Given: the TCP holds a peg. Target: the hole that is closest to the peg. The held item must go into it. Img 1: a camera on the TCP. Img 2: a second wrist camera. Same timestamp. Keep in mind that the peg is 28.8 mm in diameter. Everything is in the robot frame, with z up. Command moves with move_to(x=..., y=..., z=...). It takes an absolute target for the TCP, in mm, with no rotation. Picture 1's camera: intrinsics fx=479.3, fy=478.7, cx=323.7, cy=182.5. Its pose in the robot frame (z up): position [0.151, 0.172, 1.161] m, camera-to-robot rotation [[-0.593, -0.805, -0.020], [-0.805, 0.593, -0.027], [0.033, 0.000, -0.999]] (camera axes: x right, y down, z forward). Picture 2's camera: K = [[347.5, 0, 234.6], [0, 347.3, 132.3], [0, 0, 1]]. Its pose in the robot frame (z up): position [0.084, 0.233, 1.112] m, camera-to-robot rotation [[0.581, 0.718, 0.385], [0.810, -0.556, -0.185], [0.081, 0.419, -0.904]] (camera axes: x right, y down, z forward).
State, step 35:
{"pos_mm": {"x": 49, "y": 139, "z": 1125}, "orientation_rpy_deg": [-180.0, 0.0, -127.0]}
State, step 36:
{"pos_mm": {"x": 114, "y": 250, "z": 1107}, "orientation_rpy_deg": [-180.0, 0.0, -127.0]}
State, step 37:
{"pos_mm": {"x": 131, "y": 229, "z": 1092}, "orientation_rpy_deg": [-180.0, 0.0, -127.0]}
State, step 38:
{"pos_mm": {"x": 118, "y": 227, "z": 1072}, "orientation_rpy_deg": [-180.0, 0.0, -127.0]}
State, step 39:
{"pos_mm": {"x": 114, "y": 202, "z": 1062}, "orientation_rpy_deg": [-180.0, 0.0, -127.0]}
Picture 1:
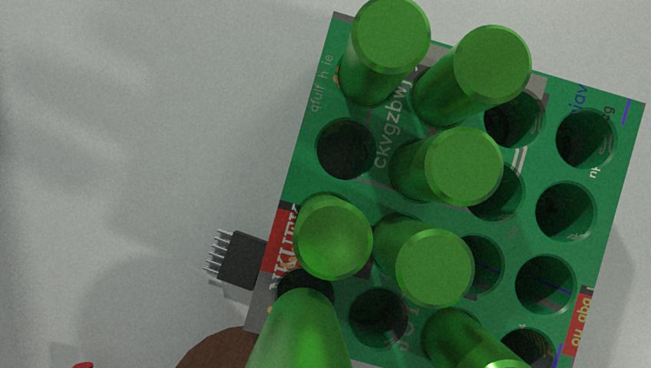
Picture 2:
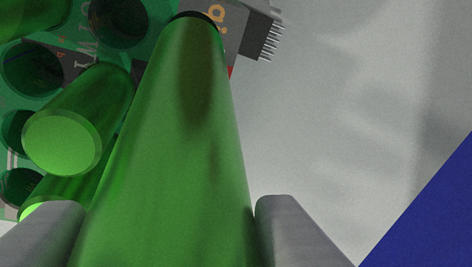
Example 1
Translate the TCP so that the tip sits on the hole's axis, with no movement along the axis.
move_to(x=115, y=200, z=1062)
